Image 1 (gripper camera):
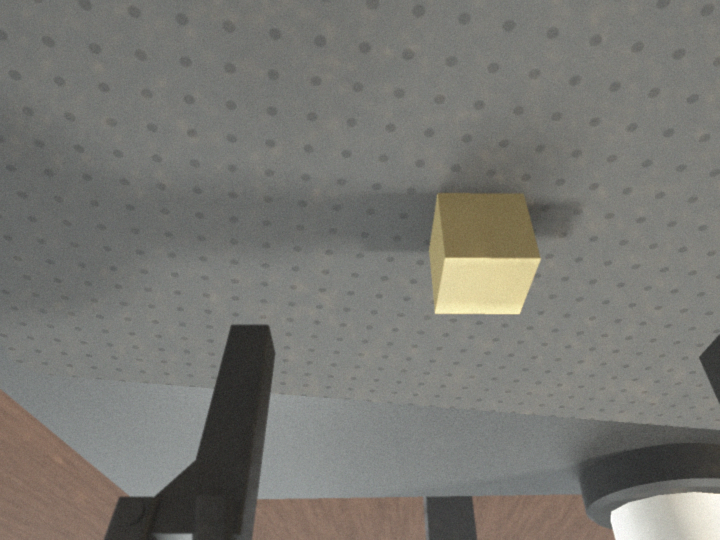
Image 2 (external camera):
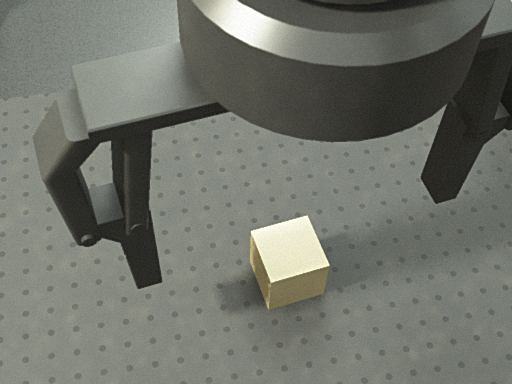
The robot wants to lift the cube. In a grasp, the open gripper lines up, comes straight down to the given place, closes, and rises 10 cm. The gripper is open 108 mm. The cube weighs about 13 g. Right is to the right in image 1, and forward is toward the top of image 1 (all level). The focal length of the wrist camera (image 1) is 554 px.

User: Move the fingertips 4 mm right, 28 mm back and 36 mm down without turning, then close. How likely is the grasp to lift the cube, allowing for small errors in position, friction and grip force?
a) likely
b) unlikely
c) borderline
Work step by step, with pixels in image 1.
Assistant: Open fingertips: [308, 293] and [639, 296]
Their height above the table: 7 mm
Way in: clear.
Between the pads: nothing. They close 6 mm to the side of it.
Answer: b

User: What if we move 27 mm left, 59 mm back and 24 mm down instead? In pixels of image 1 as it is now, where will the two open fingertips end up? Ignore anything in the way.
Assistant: [223, 372] and [526, 375]

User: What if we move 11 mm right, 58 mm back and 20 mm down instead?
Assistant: [328, 382] and [638, 385]

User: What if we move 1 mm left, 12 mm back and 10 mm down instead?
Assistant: [278, 332] and [672, 335]

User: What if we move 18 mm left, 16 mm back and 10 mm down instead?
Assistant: [219, 340] and [604, 343]

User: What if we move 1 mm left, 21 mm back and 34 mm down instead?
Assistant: [290, 286] and [633, 289]
